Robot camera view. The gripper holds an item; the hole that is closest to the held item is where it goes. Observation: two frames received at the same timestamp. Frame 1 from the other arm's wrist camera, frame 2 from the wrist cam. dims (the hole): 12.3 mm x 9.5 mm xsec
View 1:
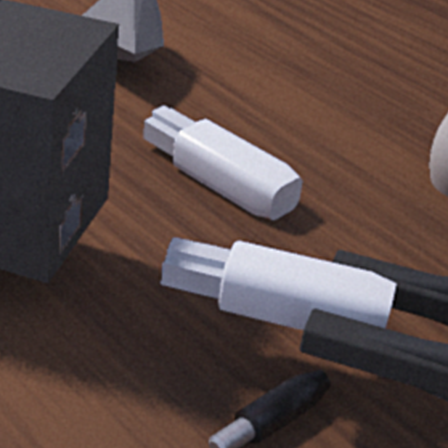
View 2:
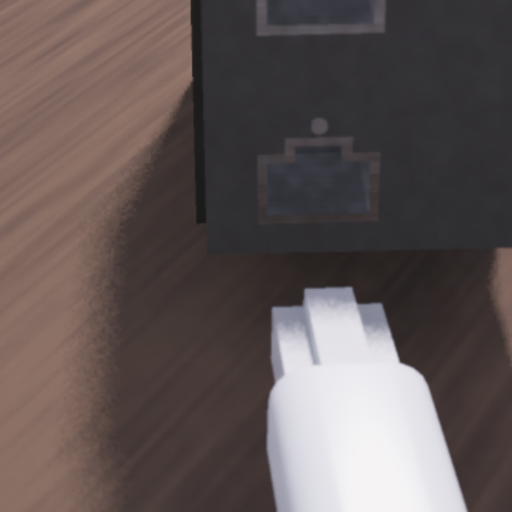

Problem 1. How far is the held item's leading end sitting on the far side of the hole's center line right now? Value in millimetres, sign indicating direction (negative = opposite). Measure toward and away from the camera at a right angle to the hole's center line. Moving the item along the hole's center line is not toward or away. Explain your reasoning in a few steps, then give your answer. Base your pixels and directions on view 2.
View 2: leading end at (325, 329), hole at (318, 188)
View 1: leading end at (167, 260), hole at (70, 225)
Let g be the gap along the axis, d the offset away from view 2's camera, and s the offset to the right in view 2
s ≈ -1.3 mm
In view 2 it looks 15.1 mm out along the axis: 0.52 g + 0.86 d + 0.01 s = 15.1
In view 1 it looks 25.8 mm out along the axis: 0.95 g + 0.21 d + 0.21 s = 25.8
Solving: g = 27.2 mm, d = 1.1 mm
Answer: 1.1
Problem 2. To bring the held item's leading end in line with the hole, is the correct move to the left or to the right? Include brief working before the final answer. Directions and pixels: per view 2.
Leading end at (325, 329), hole at (318, 188)
Gap along the axis ≈ 27.0 mm
Pushed straight in, it lands at (309, 199)
Its miss has a component of 10.6 px to the left
Scale that way ≈ 8.26 px/mm
Offset = 10.6 / 8.26 = 1.3 mm
Answer: Right
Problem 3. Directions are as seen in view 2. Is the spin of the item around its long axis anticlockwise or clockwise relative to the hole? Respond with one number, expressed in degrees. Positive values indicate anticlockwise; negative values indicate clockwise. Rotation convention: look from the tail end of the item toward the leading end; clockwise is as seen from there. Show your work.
Across its leading end, its midline runs from (271, 331) to (379, 327)
Matched to the hole, that would run from (271, 332) to (379, 326)
So it's rolled about 1° clockwise
Answer: -1
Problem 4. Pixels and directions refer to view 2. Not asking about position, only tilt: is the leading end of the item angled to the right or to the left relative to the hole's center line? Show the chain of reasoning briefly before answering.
Leading end at (325, 329)
20 mm back along its center line: (354, 451)
If it were straight, that would be at (341, 452)
The difference has a component of 13.0 px to the right
At about 10.43 px/mm, that's 13.0 / 10.43 = 1.2 mm
Its tail end leans asin(1.2 / 20) = 3° that way, so its leading end points to the left
Answer: Left
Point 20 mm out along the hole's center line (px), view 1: (143, 245)
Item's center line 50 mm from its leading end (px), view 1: (372, 309)
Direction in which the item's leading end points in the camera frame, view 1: [-0.93, -0.23, 0.30]
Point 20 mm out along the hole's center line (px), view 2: (331, 281)
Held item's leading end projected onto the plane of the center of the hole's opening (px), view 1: (68, 232)
